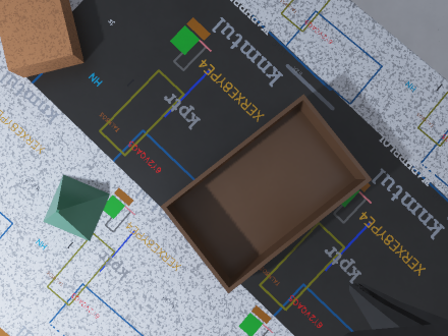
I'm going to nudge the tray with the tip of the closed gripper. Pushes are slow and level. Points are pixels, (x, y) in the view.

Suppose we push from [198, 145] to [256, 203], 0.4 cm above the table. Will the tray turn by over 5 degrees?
Yes
